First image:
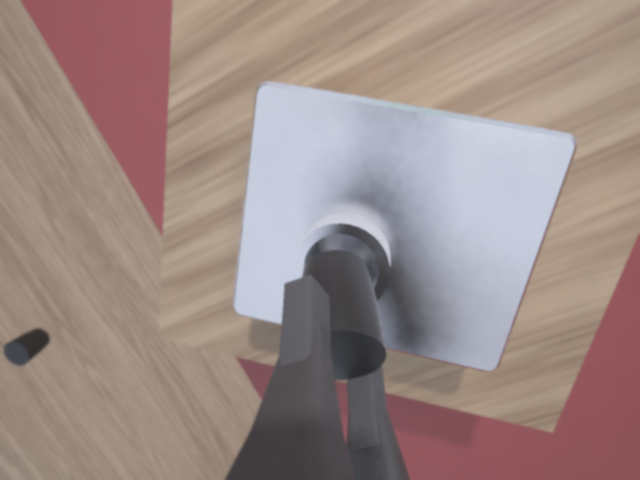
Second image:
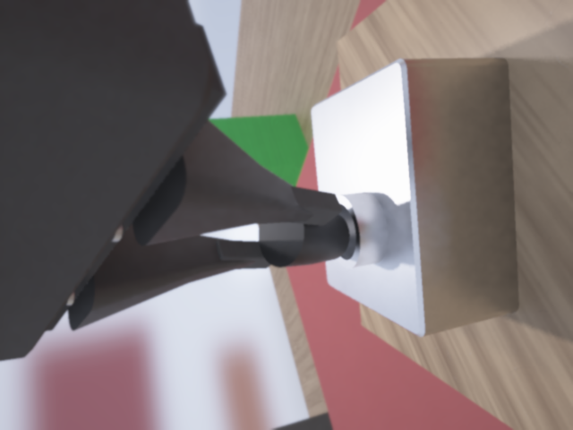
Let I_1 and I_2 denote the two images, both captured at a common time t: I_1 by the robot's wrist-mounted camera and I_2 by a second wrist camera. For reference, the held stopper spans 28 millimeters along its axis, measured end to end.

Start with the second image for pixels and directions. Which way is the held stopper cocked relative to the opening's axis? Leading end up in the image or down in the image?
down
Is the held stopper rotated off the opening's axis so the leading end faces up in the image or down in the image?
down
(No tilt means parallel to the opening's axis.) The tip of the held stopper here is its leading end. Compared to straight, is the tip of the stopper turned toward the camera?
No
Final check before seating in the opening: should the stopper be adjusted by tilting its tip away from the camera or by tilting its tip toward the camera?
It should be adjusted by tilting its tip 27° toward the camera.
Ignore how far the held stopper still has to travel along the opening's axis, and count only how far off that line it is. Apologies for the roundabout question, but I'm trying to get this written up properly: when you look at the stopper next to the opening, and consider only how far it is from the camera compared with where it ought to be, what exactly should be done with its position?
Move it closer to the camera
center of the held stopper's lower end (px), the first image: [335, 272]
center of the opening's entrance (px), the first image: [340, 270]
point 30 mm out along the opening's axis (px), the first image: [326, 316]
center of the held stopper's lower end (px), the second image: [330, 236]
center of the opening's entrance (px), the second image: [342, 231]
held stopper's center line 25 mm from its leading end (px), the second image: [286, 233]
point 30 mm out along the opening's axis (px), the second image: [271, 242]
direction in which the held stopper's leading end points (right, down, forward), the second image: [0.73, 0.07, 0.68]
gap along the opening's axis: 4.7 mm
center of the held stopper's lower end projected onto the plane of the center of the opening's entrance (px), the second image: [341, 234]
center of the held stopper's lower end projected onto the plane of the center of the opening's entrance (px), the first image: [337, 266]
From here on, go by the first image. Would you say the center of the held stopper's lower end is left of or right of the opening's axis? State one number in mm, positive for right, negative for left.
-1.4
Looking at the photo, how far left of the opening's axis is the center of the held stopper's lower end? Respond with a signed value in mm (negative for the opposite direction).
1.4
